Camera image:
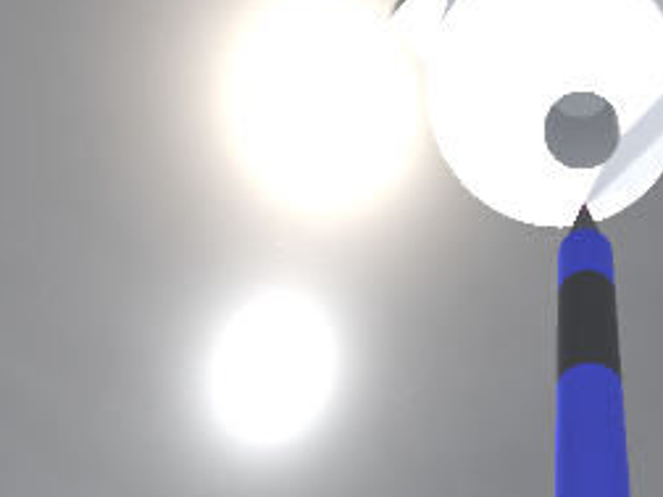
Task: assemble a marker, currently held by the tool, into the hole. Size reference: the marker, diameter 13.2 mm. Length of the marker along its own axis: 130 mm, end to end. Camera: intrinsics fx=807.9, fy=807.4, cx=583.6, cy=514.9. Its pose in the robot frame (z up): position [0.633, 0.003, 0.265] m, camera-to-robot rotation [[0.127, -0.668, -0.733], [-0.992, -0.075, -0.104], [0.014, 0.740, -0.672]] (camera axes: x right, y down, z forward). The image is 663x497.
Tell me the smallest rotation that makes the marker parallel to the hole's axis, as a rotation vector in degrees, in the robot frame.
[0, 0, 0]
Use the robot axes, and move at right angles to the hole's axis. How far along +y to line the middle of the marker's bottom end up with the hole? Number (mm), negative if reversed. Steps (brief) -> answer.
Move right ≈ 0.0 mm, along [0.16, -0.99, 0.00]
Move farther from the camera ≈ -18.9 mm, along [-0.99, -0.16, 0.00]
y: 0.0 × -0.99 + -18.9 × -0.16 = 3.0 mm
Answer: 3.0
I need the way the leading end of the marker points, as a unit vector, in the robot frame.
[0.00, 0.00, -1.00]
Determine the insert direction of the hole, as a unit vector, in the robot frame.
[0.00, 0.00, -1.00]
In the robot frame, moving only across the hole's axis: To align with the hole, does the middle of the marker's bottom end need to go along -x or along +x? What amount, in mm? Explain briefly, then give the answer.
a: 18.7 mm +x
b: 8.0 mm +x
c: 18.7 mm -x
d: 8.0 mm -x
Move right ≈ 0.0 mm, along [0.16, -0.99, 0.00]
Move farther from the camera ≈ -18.9 mm, along [-0.99, -0.16, 0.00]
x: 0.0 × 0.16 + -18.9 × -0.99 = 18.7 mm
Answer: a
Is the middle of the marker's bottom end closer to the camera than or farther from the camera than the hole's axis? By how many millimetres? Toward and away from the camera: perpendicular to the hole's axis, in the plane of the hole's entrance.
Farther, 18.9 mm
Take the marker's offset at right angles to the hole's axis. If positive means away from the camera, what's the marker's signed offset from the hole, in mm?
+18.9 mm
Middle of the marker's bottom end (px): [583, 205]
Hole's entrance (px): [581, 131]
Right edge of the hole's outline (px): [620, 130]
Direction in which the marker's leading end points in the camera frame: [-0.01, -0.74, 0.67]
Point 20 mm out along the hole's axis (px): [582, 168]
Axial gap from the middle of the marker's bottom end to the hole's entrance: 0.1 mm
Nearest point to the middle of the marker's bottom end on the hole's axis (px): [581, 131]
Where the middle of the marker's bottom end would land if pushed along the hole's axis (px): [583, 205]
